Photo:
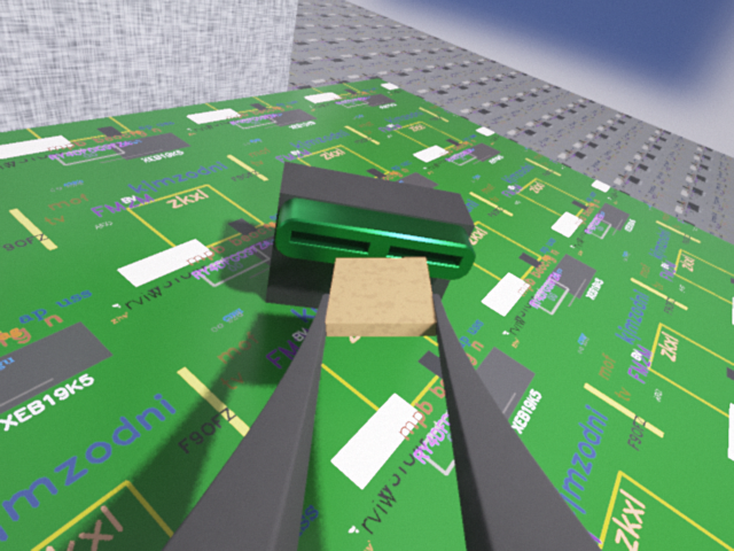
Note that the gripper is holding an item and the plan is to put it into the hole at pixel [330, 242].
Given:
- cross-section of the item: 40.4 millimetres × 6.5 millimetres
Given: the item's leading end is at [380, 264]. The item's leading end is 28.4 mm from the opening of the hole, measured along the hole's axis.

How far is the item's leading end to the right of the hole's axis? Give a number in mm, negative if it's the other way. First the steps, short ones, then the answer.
Leading end at [380, 264], hole at [330, 242]
Gap along the axis ≈ 28.4 mm
Pushed straight in, it lands at [375, 229]
Its miss has a component of 46.0 px to the right
Scale that way ≈ 1.97 px/mm
Offset = 46.0 / 1.97 = 23.4 mm
Final answer: +23.4
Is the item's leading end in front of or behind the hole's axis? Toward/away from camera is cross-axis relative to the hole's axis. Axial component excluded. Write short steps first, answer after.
Leading end at [380, 264], hole at [330, 242]
Gap along the axis ≈ 28.4 mm
Pushed straight in, it lands at [375, 229]
Its miss has a component of 9.7 px toward the viewer
Scale that way ≈ 1.62 px/mm
Offset = 9.7 / 1.62 = 6.0 mm
Final answer: in front
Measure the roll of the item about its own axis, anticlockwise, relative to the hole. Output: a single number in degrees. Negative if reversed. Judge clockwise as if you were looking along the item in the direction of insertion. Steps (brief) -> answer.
Across its leading end, its midline runs from [336, 264] to [425, 263]
Matched to the hole, that would run from [337, 254] to [423, 273]
So it's rolled about 14° anticlockwise
Final answer: +14
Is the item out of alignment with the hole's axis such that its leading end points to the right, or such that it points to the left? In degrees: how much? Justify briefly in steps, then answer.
Leading end at [380, 264]
30 mm back along its center line: [380, 301]
If it were straight, that would be at [387, 309]
The difference has a component of 6.5 px to the left
At about 2.48 px/mm, that's 6.5 / 2.48 = 2.6 mm
Its rear end leans asin(2.6 / 30) = 5° that way, so its leading end points to the right
Final answer: right, 5 deg
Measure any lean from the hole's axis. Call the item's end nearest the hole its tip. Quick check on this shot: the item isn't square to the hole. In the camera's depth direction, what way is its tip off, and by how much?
Away from the camera, 9°
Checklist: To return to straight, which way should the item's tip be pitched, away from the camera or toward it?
The tip should be pitched 9° toward the camera.
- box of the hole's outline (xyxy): [289, 230, 370, 253]
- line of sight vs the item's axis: 30 deg
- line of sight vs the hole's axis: 36 deg
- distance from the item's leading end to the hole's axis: 24.2 mm
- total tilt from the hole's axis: 10 deg
